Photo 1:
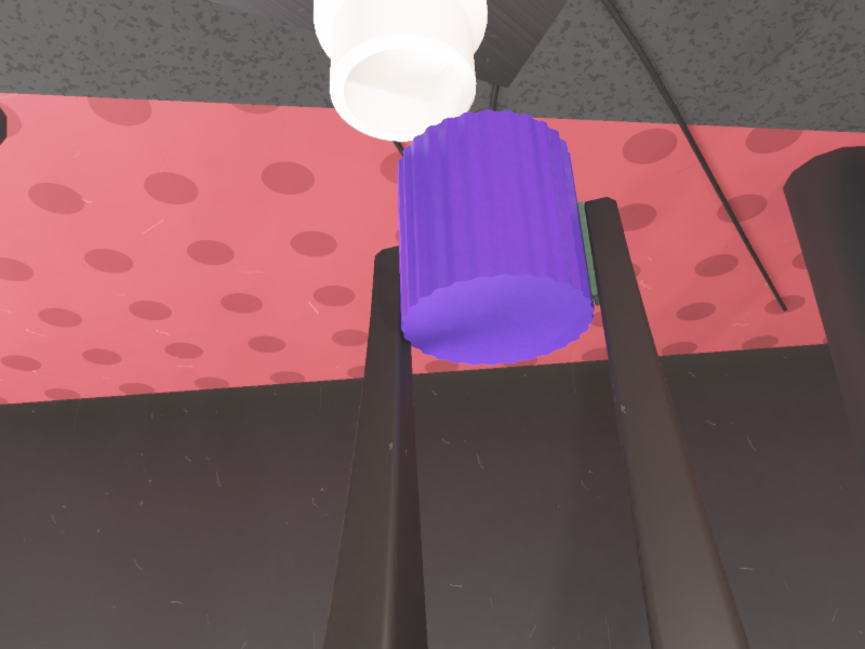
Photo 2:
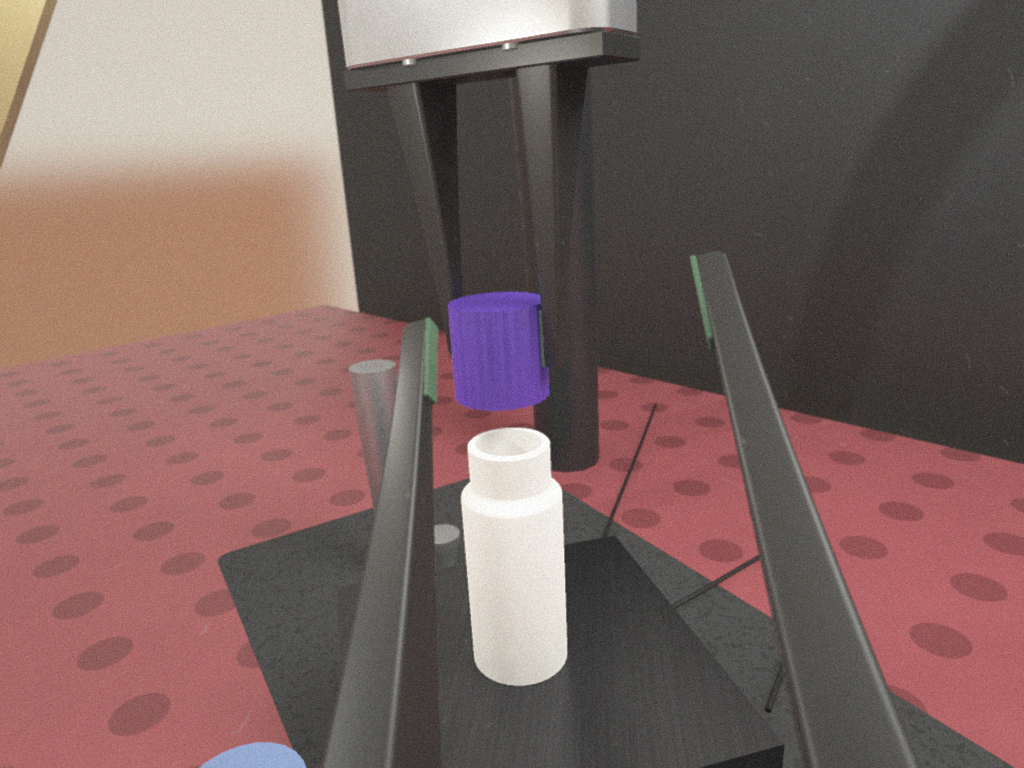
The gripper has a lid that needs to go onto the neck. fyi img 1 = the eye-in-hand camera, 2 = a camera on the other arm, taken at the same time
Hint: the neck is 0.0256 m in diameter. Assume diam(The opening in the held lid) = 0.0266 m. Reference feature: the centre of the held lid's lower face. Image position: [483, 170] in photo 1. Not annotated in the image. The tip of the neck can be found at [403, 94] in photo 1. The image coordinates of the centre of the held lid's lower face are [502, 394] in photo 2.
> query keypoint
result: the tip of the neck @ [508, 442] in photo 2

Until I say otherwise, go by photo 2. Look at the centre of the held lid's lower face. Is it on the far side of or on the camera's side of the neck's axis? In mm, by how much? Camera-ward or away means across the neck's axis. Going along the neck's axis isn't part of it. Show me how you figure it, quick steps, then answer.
Photo 2: leading end at [502, 394], neck at [508, 442]
Photo 1: leading end at [483, 170], neck at [403, 94]
Let g be the gap along the axis, d the offset away from photo 2's camera, and s the offset to the right in photo 2
s ≈ -1.1 mm
In photo 2 it looks 15.9 mm out along the axis: 0.92 g + 0.39 d = 15.9
In photo 1 it looks 13.9 mm across the axis (right is positive): 0.81 d - 0.59 s = 13.9
Solving: g = 10.3 mm, d = 16.4 mm
=> Far side, 16.4 mm
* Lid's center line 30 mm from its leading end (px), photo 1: [497, 318]
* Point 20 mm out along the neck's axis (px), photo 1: [406, 185]
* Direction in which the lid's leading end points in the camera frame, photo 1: [-0.04, -0.88, 0.47]
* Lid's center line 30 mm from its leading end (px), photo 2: [497, 304]
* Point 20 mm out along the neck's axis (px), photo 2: [504, 381]
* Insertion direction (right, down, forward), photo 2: [0.06, 0.95, 0.30]
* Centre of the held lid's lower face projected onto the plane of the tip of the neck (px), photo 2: [504, 423]
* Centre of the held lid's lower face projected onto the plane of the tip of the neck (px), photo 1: [479, 126]
